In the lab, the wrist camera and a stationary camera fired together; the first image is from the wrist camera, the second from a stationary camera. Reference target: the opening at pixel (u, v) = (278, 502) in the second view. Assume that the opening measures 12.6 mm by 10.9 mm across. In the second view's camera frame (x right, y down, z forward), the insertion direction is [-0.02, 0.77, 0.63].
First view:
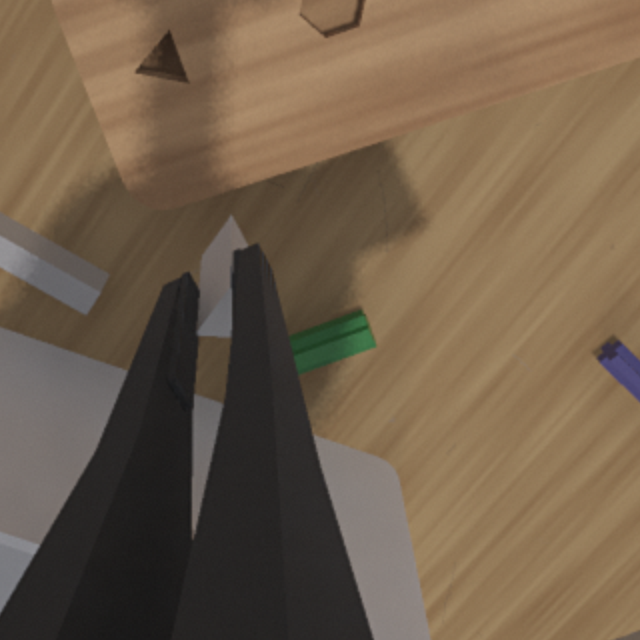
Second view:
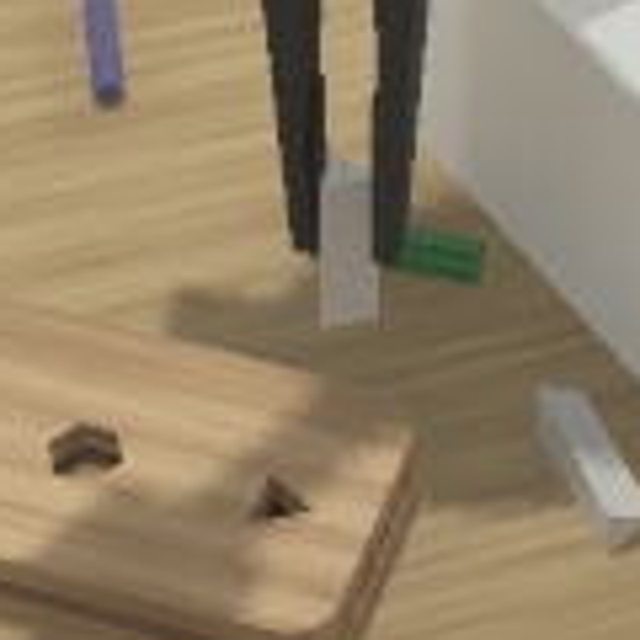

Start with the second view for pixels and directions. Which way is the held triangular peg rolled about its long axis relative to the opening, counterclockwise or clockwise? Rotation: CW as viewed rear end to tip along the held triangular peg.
Counterclockwise
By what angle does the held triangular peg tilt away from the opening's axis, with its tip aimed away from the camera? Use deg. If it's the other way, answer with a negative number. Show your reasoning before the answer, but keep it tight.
If it were straight, the held triangular peg would be seen about 43° from end-on
It's seen about 48° from end-on
Its rear end leans 48 - 43 = 5° away from the camera, so its tip points toward the camera
=> -5
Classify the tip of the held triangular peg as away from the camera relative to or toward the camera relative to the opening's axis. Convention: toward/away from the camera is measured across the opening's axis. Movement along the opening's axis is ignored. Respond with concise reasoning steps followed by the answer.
Tip at (344, 310), opening at (278, 502)
Gap along the axis ≈ 9.7 mm
Pushed straight in, it lands at (344, 345)
Its miss has a component of 155.1 px away from the camera
Scale that way ≈ 3.99 px/mm
Offset = 155.1 / 3.99 = 38.9 mm
=> Away
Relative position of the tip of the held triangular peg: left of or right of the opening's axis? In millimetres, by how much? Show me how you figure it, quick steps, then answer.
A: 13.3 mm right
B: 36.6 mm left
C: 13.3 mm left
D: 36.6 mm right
Tip at (344, 310), opening at (278, 502)
Gap along the axis ≈ 9.7 mm
Pushed straight in, it lands at (344, 345)
Its miss has a component of 70.0 px right
Scale that way ≈ 5.26 px/mm
Offset = 70.0 / 5.26 = 13.3 mm
=> A
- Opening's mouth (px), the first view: (164, 62)
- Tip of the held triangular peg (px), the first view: (229, 243)
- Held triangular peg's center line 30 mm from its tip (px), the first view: (228, 309)
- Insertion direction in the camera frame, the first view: [0.05, -0.27, 0.96]
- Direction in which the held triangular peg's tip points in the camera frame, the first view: [0.00, -0.34, 0.94]
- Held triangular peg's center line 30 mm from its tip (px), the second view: (343, 191)
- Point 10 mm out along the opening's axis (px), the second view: (277, 466)
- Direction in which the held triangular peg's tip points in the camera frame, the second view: [-0.02, 0.83, 0.56]
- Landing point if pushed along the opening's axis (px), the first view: (232, 229)
